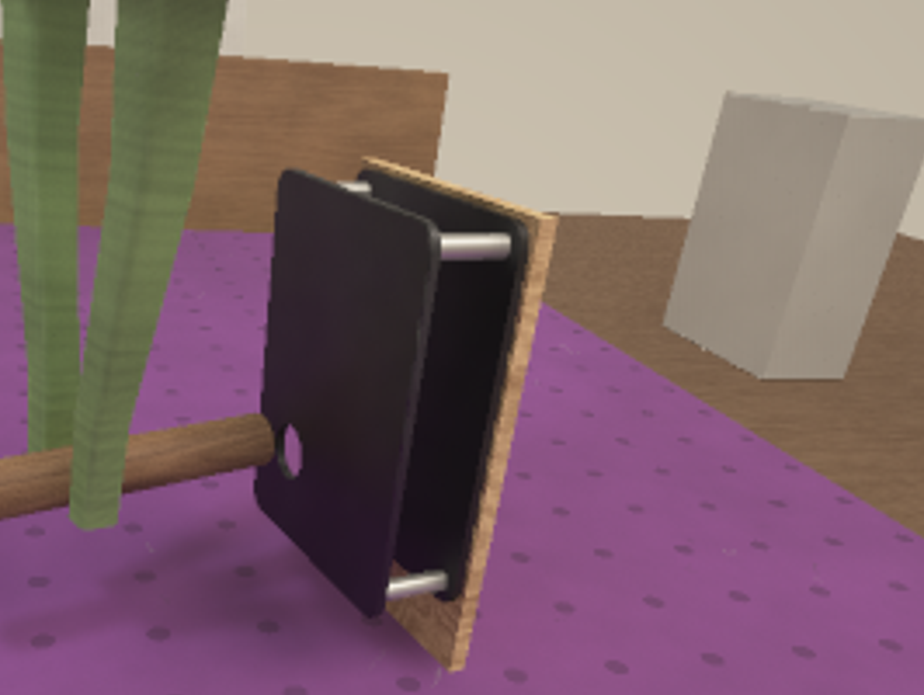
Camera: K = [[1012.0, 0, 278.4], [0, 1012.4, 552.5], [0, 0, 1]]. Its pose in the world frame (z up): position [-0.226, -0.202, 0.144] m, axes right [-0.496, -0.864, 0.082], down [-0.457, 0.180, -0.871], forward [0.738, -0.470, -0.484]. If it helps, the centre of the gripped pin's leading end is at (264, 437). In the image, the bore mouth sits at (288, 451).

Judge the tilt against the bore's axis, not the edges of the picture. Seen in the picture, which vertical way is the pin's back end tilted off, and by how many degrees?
Down, 4°

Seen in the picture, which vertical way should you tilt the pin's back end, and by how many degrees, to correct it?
Up, 4°

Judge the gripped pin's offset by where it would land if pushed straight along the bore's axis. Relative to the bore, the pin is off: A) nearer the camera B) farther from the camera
B

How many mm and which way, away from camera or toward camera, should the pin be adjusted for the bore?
6.7 mm toward the camera.

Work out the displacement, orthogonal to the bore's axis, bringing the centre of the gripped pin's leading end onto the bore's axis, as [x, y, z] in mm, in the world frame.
[-7.8, 0.5, -0.9]

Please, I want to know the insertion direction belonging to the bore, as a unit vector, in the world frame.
[-0.06, -1.00, 0.00]

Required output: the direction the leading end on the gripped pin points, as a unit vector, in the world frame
[0.07, -1.00, 0.01]

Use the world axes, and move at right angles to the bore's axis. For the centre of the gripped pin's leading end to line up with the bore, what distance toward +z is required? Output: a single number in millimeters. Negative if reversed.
-0.9

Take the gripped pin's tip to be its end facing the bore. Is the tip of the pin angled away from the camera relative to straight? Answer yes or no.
yes

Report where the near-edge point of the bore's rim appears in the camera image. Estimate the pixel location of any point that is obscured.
(300, 450)

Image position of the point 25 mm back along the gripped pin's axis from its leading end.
(180, 454)

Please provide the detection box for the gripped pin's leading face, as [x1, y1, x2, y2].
[254, 418, 275, 457]

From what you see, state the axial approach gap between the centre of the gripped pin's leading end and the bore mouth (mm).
3.0

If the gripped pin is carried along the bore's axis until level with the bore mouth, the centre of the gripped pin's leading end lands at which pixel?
(275, 436)
